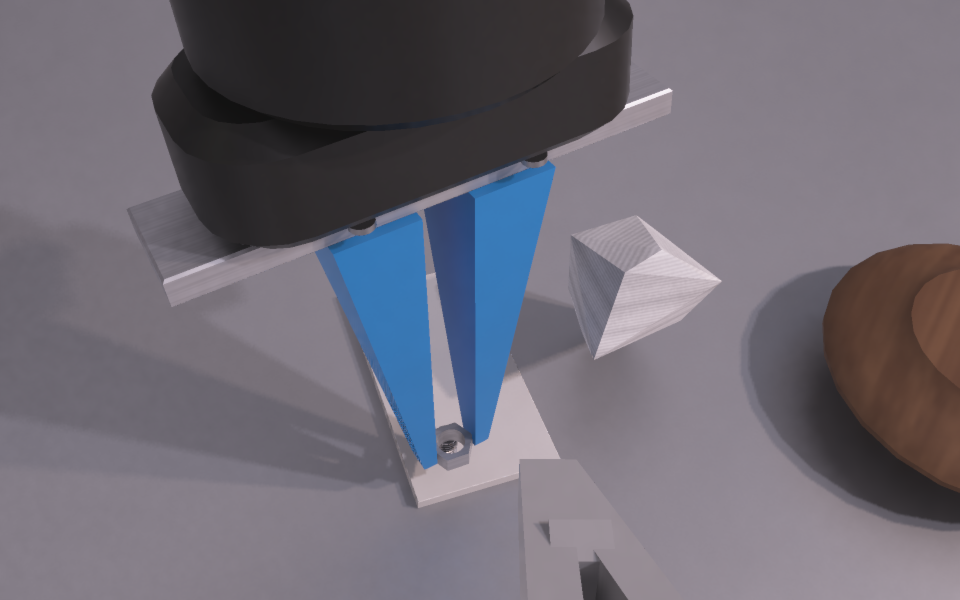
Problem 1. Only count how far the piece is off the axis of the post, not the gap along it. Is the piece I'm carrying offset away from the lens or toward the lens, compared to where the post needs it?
It's offset toward the lens.
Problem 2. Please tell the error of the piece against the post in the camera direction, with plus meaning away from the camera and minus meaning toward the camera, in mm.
-5 mm
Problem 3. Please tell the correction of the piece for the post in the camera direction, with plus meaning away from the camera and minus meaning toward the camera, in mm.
+5 mm
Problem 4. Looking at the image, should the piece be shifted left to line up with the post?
Yes
